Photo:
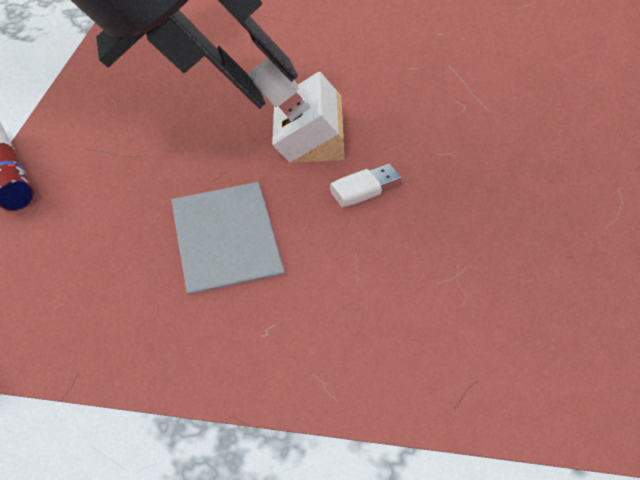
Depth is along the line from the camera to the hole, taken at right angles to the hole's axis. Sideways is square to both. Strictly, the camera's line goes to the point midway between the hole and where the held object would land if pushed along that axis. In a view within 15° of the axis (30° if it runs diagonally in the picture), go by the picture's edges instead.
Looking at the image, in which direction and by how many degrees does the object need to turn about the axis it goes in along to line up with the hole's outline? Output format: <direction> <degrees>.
clockwise 14

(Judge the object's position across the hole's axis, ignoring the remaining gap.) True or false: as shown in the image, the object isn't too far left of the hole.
True

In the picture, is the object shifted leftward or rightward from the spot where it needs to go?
It's shifted rightward.

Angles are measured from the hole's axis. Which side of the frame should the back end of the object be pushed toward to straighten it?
Left

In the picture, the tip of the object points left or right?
left
